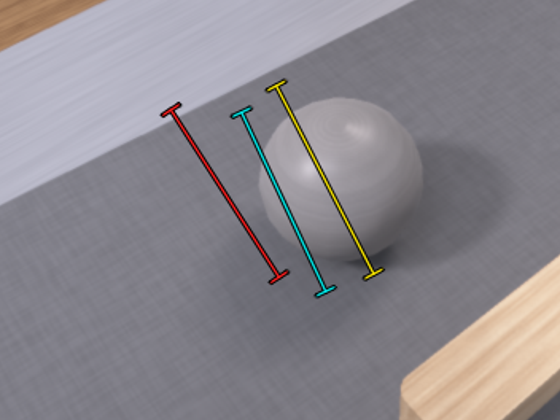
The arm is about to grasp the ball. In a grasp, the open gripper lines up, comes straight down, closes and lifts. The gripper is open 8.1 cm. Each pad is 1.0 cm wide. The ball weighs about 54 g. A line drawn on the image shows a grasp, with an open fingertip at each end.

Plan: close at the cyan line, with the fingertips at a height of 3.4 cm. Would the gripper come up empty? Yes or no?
Yes
